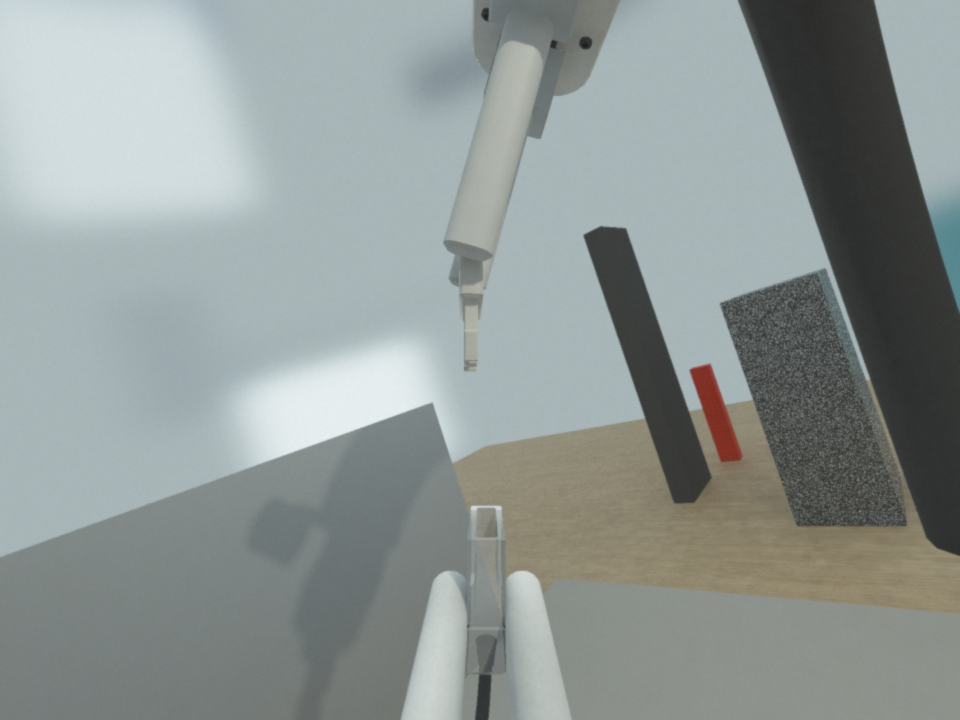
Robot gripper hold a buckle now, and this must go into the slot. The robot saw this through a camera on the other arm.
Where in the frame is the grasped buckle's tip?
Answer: (470, 366)
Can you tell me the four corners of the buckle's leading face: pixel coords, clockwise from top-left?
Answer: (463, 359), (478, 359), (476, 371), (464, 371)
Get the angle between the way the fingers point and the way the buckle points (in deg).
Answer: 16 degrees
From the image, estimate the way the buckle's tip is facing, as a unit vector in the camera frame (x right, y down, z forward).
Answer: [0.00, 0.98, -0.18]
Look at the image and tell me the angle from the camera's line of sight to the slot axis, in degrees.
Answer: 74 degrees
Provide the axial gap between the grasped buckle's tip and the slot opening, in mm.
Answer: 42.2 mm
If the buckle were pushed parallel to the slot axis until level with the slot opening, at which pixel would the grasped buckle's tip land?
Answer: (470, 503)
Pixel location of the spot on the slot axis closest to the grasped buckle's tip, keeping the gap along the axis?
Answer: (486, 362)
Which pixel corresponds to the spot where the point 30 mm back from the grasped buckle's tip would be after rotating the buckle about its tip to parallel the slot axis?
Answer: (470, 272)
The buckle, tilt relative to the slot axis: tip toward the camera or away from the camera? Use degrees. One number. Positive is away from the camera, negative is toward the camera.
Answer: -6
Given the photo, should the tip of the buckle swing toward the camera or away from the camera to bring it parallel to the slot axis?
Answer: Away
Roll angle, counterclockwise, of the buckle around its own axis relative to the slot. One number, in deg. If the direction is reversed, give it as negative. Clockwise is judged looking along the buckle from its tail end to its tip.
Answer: 3
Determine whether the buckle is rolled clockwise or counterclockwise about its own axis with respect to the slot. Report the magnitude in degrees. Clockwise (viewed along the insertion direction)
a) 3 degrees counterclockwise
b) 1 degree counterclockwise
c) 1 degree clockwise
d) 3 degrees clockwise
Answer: a
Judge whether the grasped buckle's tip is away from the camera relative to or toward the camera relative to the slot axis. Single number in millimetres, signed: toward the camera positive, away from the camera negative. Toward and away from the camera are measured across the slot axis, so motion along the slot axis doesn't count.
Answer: -17.9
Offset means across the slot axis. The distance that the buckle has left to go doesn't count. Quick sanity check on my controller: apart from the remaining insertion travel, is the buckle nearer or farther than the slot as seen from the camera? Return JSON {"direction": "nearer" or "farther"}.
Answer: {"direction": "farther"}
